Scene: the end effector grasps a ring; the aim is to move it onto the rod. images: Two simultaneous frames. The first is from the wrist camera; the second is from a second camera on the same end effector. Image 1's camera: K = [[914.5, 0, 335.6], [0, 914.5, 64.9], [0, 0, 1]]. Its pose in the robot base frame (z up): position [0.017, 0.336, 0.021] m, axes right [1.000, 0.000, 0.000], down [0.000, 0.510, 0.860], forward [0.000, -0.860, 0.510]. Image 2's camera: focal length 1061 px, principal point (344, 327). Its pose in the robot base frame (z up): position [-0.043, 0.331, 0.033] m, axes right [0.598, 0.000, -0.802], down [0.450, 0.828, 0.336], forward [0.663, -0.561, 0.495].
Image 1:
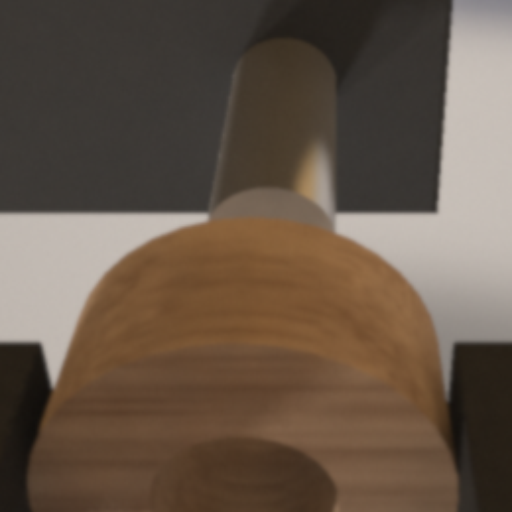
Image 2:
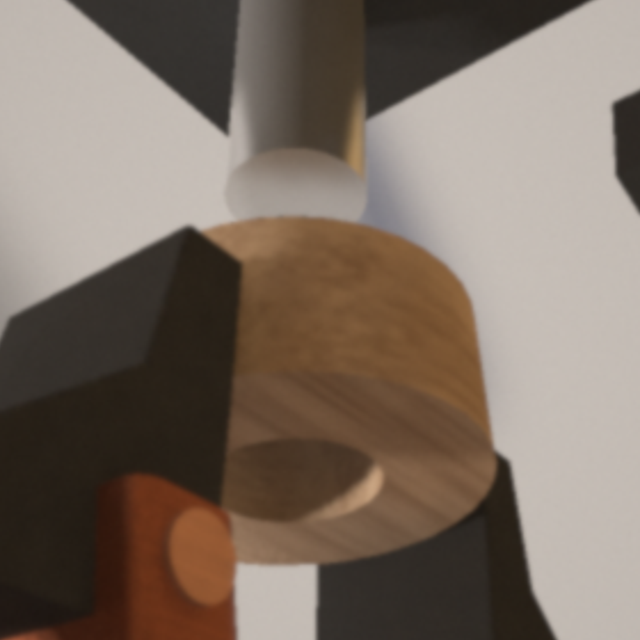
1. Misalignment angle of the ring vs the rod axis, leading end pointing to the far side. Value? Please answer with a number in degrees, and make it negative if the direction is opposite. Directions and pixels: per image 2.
2
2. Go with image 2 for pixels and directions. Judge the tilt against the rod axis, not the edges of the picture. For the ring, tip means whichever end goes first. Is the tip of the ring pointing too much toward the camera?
No
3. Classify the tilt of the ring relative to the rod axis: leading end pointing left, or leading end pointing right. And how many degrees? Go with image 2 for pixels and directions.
Left, 3°
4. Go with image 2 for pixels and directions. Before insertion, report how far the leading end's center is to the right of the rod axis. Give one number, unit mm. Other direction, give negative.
-0.1
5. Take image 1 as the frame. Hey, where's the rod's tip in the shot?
(270, 239)
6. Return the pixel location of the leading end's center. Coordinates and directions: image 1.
(257, 361)
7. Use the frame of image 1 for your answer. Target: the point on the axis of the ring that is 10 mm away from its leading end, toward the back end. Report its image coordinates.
(247, 467)
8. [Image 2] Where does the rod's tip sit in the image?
(295, 198)
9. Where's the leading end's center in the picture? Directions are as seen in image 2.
(290, 337)
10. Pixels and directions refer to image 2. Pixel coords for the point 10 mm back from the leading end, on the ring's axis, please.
(292, 448)
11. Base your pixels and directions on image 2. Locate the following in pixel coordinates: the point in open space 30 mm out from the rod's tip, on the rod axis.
(285, 520)
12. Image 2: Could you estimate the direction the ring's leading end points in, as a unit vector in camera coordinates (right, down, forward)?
[-0.05, -0.81, 0.59]
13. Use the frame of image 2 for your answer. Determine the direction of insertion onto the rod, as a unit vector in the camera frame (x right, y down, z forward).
[0.00, -0.83, 0.56]
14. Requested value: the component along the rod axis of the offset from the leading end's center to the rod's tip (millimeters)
14.5 mm
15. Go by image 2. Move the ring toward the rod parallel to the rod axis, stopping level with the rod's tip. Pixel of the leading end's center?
(294, 197)
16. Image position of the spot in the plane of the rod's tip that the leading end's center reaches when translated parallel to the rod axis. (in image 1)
(269, 239)
